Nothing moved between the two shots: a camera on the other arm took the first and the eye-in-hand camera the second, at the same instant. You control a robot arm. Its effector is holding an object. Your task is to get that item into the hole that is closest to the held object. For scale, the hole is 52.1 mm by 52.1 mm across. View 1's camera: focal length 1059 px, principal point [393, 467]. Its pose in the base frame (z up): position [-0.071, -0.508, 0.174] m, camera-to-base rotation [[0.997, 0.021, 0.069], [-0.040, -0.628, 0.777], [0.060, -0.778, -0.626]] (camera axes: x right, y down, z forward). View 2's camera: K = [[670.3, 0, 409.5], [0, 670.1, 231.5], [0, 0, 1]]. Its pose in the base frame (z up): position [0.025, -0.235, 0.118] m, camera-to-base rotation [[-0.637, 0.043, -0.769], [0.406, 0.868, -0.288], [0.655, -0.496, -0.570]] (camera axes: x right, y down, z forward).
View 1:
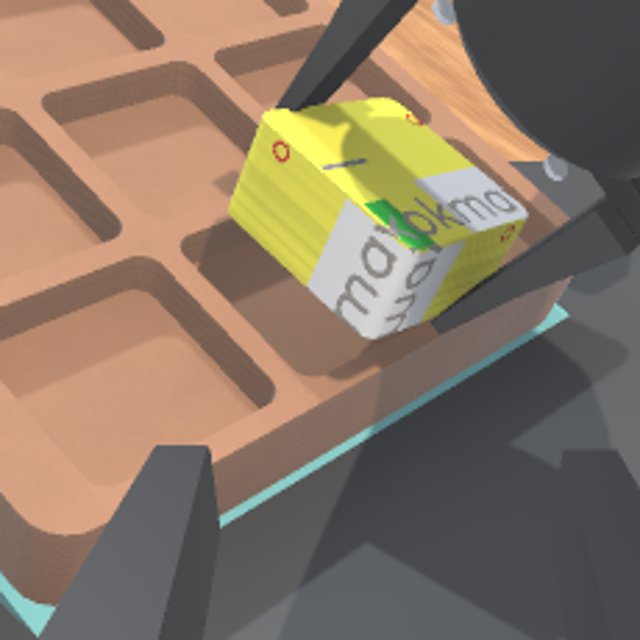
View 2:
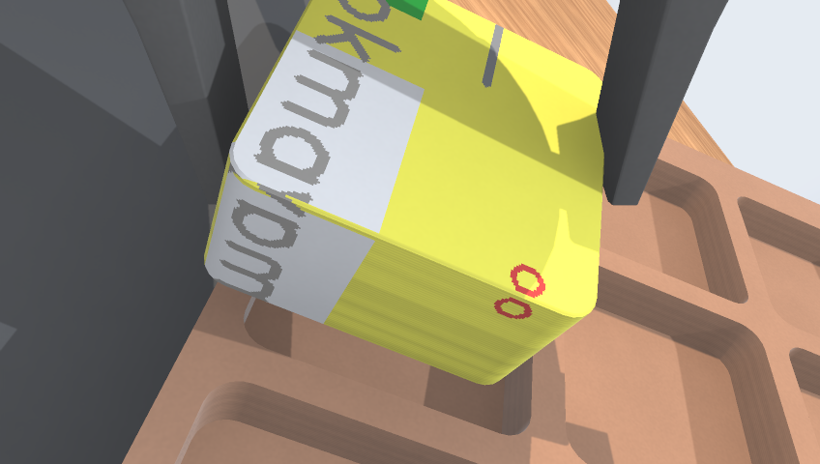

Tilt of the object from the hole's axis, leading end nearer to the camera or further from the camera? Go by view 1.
Nearer
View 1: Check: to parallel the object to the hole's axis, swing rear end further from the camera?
No
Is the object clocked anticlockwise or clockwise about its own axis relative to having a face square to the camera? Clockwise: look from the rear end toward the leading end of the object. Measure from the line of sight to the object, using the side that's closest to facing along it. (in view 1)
Clockwise
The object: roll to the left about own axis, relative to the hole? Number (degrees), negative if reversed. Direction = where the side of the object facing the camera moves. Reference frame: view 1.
-1
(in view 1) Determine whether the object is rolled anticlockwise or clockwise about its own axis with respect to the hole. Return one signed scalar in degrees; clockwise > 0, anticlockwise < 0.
-1
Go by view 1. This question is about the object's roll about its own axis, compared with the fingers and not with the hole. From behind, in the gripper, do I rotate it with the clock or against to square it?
against
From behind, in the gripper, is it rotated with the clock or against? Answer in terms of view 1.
with
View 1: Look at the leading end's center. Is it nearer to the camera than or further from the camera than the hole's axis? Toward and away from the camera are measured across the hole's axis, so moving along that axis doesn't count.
Nearer
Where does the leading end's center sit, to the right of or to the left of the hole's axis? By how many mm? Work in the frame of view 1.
Right, 9 mm
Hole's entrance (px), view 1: [313, 276]
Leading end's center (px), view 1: [358, 254]
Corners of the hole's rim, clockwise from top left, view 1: [170, 241], [319, 184], [447, 308], [306, 383]
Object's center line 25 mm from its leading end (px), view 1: [400, 169]
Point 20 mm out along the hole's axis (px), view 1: [334, 218]
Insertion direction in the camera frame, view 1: [-0.32, 0.57, 0.76]
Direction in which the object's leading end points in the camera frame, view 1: [-0.41, 0.67, 0.62]
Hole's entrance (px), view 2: [411, 279]
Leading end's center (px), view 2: [392, 212]
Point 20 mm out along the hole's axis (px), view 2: [452, 207]
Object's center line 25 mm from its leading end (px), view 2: [450, 118]
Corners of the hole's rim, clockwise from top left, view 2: [318, 151], [535, 239], [530, 444], [233, 336]
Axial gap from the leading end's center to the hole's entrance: 15 mm
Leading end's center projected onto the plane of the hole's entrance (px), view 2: [364, 267]
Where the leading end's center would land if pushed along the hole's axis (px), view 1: [341, 297]
